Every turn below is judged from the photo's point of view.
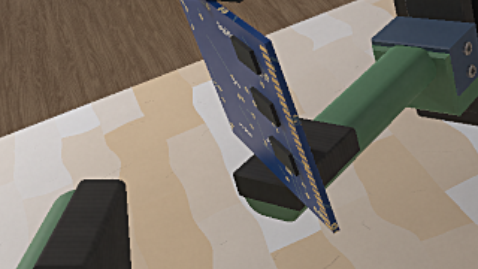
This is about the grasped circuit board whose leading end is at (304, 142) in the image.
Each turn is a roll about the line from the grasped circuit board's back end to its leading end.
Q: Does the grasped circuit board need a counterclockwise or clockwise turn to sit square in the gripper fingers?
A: clockwise
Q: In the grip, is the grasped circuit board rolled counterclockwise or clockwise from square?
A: counterclockwise
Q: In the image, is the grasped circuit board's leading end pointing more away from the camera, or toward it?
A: toward
